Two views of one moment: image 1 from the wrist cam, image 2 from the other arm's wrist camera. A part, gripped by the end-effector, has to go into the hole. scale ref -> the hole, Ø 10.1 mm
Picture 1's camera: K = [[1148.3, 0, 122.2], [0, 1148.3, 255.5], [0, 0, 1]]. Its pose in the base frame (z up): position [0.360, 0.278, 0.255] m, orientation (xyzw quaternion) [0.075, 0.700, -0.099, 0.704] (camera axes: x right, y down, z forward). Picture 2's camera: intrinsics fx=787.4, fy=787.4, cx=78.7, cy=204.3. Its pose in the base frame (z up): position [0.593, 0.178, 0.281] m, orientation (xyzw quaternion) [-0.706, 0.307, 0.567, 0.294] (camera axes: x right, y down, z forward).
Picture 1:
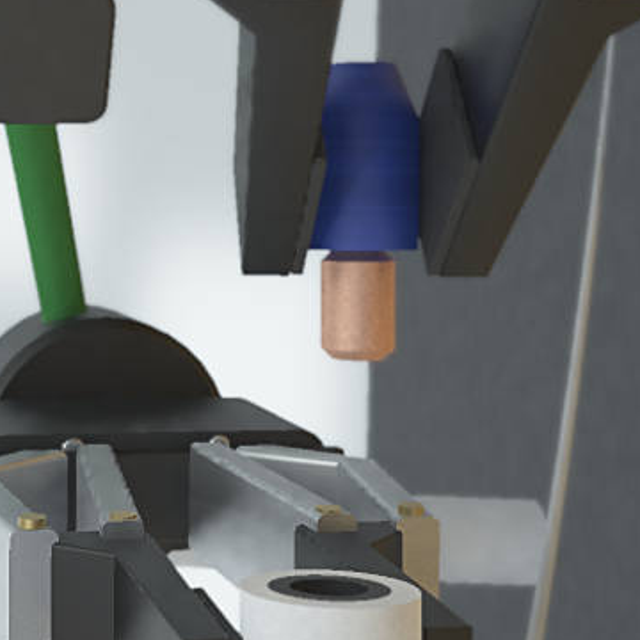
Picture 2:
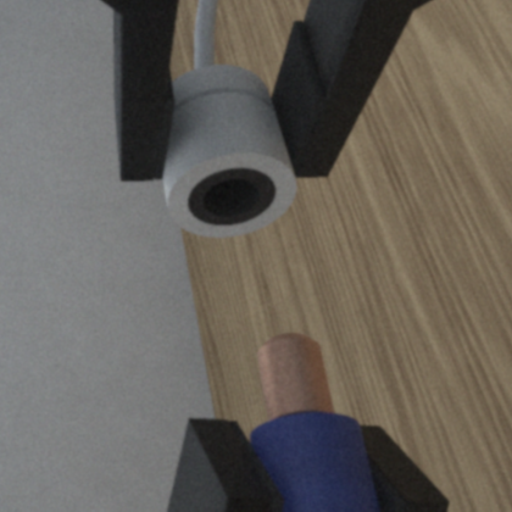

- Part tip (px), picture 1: (356,358)
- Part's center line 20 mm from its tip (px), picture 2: (312,474)

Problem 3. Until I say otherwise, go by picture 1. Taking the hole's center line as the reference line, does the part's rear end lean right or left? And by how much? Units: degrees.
0°
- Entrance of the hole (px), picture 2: (231,197)

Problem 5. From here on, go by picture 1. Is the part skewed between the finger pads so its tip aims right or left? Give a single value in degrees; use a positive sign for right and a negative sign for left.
0
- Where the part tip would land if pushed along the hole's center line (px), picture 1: (357,587)
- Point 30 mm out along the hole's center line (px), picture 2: (265,346)
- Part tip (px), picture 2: (286,342)
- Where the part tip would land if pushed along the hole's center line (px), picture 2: (251,199)
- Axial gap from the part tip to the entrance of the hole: 29.0 mm

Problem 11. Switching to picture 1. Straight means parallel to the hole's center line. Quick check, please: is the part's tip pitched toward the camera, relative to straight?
No

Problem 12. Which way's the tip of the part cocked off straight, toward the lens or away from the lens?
Away

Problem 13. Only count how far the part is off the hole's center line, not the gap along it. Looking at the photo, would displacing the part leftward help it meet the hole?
Yes
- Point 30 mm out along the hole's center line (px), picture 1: (328,350)
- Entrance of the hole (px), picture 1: (328,587)
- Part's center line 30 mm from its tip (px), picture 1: (357,125)

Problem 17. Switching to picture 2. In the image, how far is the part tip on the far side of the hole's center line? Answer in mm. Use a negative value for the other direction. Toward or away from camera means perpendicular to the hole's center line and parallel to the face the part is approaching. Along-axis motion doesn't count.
1.7

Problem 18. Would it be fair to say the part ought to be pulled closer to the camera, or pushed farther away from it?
pulled

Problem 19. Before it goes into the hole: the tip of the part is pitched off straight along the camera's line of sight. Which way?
Toward the lens

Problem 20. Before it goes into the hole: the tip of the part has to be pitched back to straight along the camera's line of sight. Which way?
Away from the lens
